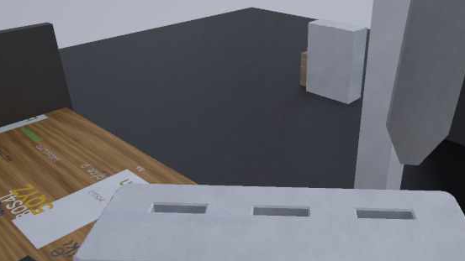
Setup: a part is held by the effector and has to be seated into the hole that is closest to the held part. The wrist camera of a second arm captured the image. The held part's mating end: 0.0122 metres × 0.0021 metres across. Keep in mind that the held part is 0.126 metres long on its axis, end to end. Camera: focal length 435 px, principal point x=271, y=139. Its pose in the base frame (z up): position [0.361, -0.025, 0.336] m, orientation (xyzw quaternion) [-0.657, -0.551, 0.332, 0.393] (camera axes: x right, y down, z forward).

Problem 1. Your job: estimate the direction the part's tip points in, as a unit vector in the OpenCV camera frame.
[-0.06, 0.88, 0.47]
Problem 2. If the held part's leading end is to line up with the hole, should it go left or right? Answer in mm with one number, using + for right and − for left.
-3.5
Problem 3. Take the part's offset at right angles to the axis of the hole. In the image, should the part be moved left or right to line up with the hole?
Left
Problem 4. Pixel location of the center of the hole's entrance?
x=384, y=213
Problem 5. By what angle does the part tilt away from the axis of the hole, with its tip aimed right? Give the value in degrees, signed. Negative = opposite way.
-3
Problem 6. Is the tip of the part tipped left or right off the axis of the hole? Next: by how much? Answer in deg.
Left, 3°
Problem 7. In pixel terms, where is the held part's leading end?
x=408, y=163
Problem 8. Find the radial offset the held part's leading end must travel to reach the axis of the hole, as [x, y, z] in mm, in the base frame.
[-5.7, -0.8, -0.1]
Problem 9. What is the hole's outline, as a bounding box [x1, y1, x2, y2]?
[355, 208, 414, 218]
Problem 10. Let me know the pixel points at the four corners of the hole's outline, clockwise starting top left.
x=355, y=208, x=411, y=210, x=414, y=218, x=357, y=216
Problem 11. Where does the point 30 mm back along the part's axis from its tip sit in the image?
x=442, y=20
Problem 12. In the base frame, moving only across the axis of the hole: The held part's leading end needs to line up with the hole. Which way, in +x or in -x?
-x
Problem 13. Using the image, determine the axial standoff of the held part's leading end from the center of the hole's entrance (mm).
17.2 mm
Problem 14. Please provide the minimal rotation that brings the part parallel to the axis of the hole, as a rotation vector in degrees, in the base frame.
[3, -1, 0]
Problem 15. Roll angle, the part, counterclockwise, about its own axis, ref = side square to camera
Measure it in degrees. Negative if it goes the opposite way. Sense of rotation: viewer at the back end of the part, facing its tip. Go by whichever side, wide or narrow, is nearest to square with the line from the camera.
19
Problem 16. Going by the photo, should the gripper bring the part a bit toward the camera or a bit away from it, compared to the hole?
A bit away from the camera, 4.6 mm.
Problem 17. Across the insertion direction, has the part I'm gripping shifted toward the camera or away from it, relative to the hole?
It has shifted toward the camera.
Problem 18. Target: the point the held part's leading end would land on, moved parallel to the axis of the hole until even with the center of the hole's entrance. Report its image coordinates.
x=398, y=227
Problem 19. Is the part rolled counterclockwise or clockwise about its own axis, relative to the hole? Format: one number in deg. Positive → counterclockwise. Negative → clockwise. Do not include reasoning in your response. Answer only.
0
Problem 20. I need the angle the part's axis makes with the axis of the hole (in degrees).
3°
